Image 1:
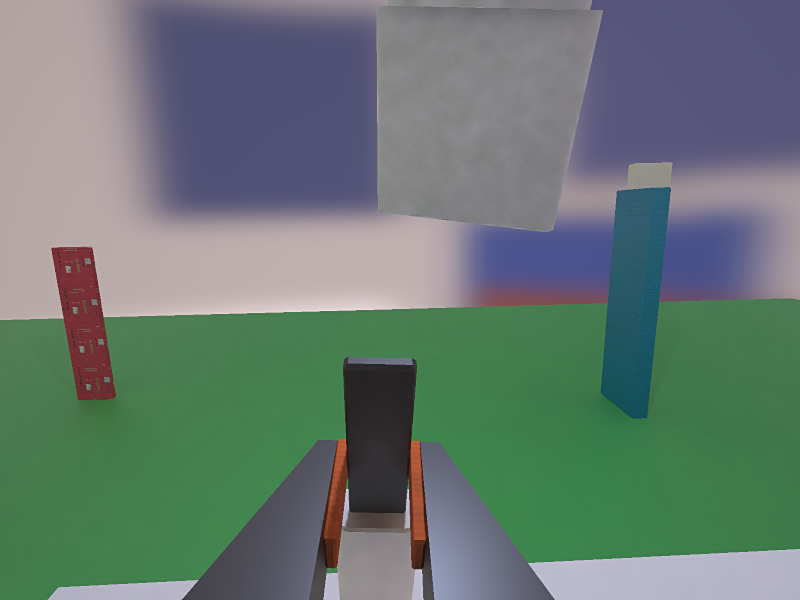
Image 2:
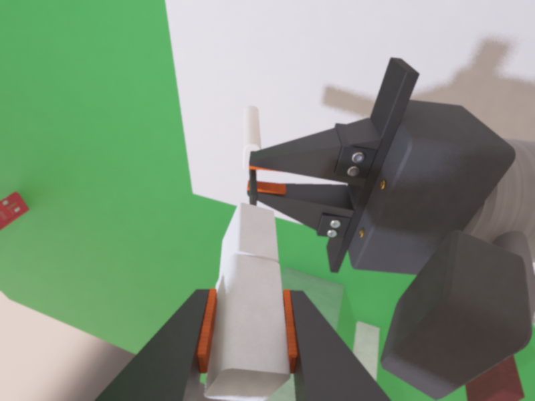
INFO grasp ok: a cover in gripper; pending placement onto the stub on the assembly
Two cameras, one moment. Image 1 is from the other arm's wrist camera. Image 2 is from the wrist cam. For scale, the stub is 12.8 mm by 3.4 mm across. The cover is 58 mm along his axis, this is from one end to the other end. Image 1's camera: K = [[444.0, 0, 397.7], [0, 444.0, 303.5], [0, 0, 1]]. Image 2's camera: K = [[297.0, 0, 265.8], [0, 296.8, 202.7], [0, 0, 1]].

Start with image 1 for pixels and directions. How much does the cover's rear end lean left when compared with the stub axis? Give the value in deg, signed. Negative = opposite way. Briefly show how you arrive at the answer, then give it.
Leading end at (468, 204)
20 mm back along its center line: (485, 47)
If it were straight, that would be at (488, 47)
The difference has a component of 3.0 px left
At about 8.27 px/mm, that's 3.0 / 8.27 = 0.4 mm
Its rear end leans asin(0.4 / 20) = 1° that way, so its leading end points right
=> 1
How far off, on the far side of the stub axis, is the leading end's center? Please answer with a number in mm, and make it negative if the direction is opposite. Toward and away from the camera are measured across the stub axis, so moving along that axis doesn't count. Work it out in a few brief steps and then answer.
Image 1: leading end at (468, 204), stub at (380, 360)
Image 2: leading end at (247, 226), stub at (253, 206)
Let g be the gap along the axis, d the offset away from image 1's camera, and s the offset to the right in image 1
s ≈ 12.0 mm
In image 1 it looks 22.9 mm out along the axis: 0.75 g + 0.66 d - 0.07 s = 22.9
In image 2 it looks -2.7 mm across the axis (right is positive): -0.98 d + 0.18 s = -2.7
Solving: g = 27.3 mm, d = 5.0 mm
=> 5.0
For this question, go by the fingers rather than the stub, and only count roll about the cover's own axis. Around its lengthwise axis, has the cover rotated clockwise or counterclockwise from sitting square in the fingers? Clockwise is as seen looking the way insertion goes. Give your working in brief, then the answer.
Across its leading end, its midline runs from (390, 195) to (552, 213)
Square in the fingers, that would run from (387, 204) to (547, 204)
So it's rolled about 19° clockwise
=> Clockwise
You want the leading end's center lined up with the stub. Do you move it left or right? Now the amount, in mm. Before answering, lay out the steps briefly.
Leading end at (468, 204), stub at (380, 360)
Gap along the axis ≈ 27.3 mm
Pushed straight on, it lands at (449, 348)
Its miss has a component of 68.1 px right
Scale that way ≈ 5.65 px/mm
Offset = 68.1 / 5.65 = 12.1 mm
=> Left, 12.1 mm
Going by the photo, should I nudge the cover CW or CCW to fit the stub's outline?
Nudge it 15° CCW.
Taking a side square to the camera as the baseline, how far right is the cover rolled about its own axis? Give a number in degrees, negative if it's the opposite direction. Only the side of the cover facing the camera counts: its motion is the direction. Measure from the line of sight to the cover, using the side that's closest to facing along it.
-5
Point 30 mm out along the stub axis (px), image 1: (383, 193)
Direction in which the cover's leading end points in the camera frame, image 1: [-0.02, 0.84, 0.55]
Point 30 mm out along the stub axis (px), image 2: (254, 252)
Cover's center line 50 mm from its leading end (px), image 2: (246, 355)
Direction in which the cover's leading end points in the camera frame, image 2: [-0.04, -0.66, 0.75]
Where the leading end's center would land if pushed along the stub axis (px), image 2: (247, 186)
